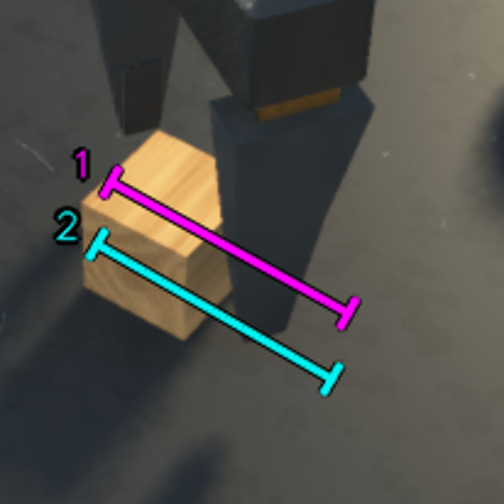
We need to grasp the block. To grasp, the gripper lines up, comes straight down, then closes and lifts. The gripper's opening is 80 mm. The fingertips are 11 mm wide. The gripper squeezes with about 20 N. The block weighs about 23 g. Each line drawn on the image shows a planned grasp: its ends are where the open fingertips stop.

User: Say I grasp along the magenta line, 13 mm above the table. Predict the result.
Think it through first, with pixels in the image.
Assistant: Open fingertips: (110, 182) and (348, 313)
Way in: clear.
The fingers overlap it by 20 mm from their tips.
Width at the pads: 34 mm
Once gripped, the pads press on it about 5° from head-on.
Weight: about 23 g
Center of mass: (171, 234), 9 mm horizontally from the middle of where it's gripped
The pads can hold that.
Answer: It's held firmly, and lifts cleanly.
